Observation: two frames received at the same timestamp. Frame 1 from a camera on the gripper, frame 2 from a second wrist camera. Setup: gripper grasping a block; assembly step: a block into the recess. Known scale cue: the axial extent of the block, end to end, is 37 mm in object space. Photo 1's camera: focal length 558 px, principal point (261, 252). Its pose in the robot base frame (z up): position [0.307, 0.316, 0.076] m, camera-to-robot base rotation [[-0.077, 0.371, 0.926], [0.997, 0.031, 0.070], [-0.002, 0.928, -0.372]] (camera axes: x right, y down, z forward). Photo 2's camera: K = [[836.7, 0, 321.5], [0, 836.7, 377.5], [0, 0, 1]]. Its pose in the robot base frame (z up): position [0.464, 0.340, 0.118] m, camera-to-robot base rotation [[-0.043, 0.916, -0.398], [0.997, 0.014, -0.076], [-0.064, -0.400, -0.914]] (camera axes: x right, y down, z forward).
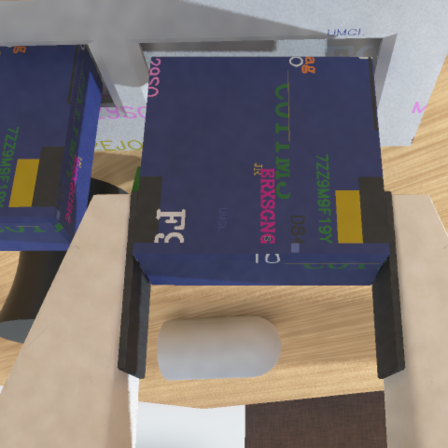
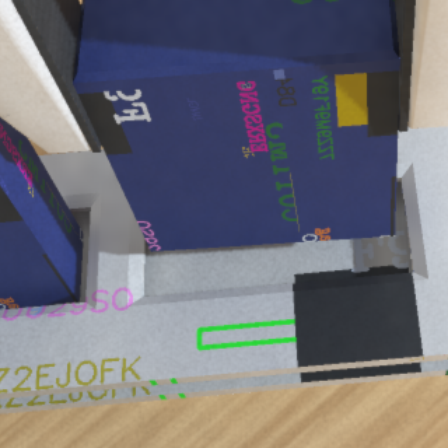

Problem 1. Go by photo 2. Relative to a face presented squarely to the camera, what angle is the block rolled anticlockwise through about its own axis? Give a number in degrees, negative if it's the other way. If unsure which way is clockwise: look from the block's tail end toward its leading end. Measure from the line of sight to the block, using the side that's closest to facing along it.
-9
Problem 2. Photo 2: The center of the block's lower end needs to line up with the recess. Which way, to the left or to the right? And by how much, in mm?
Left, 0.5 mm
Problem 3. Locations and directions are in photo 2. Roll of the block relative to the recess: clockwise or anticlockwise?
Clockwise
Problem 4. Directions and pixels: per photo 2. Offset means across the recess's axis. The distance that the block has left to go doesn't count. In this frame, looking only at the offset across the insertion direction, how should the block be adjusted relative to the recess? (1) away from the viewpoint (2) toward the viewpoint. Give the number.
2
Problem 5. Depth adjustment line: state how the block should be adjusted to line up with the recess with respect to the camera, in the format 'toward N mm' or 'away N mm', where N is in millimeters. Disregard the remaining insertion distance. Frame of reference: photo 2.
toward 2.6 mm
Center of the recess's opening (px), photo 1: (261, 79)
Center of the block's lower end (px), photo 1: (261, 79)
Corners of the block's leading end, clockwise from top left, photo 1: (156, 56), (367, 56), (356, 99), (167, 99)
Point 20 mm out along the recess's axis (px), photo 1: (261, 173)
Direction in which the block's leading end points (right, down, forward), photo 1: [0.00, -0.93, 0.37]
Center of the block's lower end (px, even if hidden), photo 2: (272, 210)
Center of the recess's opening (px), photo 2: (273, 232)
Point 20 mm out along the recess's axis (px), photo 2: (256, 149)
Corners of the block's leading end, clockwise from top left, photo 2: (160, 188), (385, 172), (389, 235), (157, 249)
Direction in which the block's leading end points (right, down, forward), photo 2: [0.06, 0.40, 0.91]
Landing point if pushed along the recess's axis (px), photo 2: (274, 218)
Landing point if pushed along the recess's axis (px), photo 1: (261, 69)
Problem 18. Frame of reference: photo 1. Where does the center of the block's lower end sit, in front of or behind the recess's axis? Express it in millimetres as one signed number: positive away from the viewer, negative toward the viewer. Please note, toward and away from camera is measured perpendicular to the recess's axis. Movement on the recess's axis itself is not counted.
-2.6
